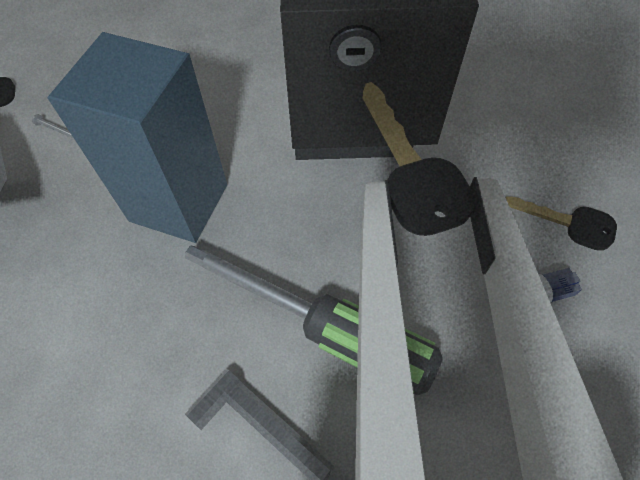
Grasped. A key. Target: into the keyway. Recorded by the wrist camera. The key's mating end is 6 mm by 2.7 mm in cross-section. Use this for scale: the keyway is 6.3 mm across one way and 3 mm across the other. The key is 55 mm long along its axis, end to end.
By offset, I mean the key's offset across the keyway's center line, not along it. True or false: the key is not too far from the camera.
True

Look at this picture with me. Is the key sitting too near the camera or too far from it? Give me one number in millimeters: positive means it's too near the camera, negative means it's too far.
+1 mm

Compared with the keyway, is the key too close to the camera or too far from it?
Too close

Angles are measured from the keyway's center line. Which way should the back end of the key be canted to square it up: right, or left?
It should be canted left.

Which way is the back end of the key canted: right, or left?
It's canted right.

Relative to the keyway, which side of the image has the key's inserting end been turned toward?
Left

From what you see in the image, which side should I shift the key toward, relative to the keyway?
The left
